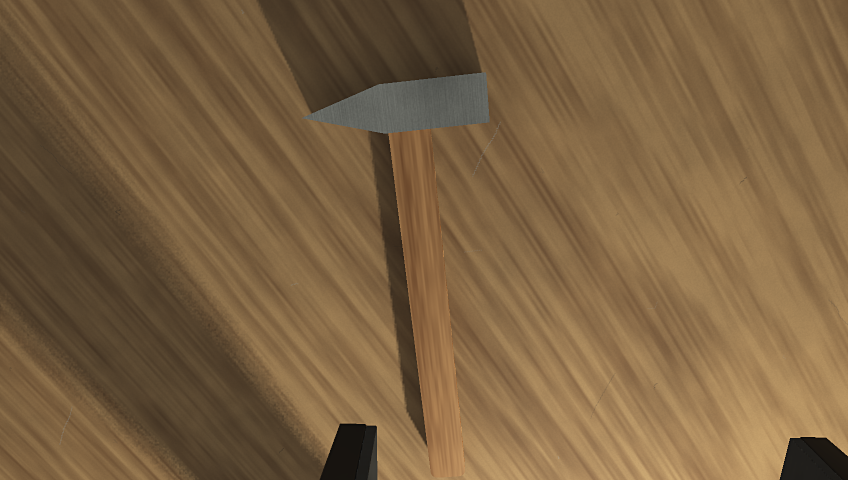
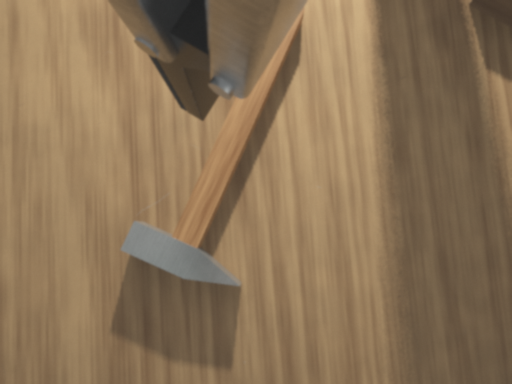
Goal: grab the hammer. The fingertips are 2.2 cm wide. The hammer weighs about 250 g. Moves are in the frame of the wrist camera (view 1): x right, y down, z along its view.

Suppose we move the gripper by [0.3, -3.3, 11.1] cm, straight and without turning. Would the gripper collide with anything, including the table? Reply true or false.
false
